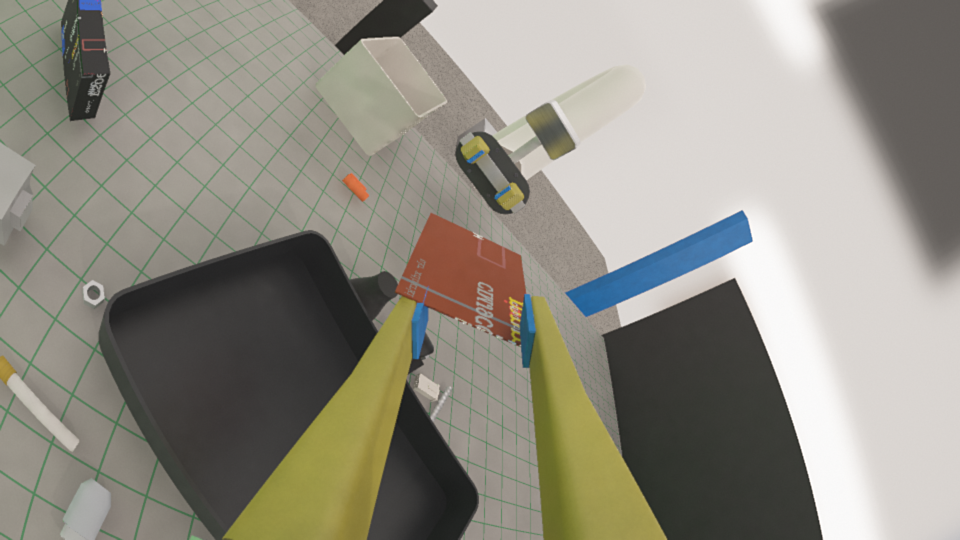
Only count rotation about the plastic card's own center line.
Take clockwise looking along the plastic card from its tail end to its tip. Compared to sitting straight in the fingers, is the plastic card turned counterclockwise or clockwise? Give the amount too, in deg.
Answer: clockwise, 22 deg
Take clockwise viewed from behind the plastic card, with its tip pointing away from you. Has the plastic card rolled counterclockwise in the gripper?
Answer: no
